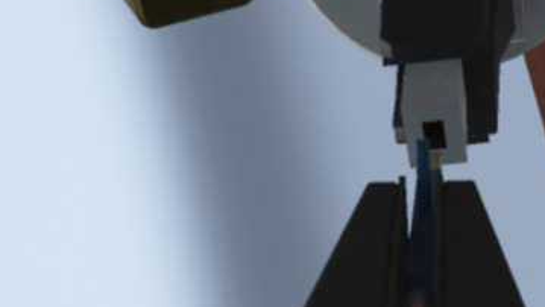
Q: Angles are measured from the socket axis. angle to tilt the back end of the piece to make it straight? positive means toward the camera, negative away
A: -2°
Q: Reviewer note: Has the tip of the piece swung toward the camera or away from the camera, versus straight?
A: The tip has swung 2° away from the camera.
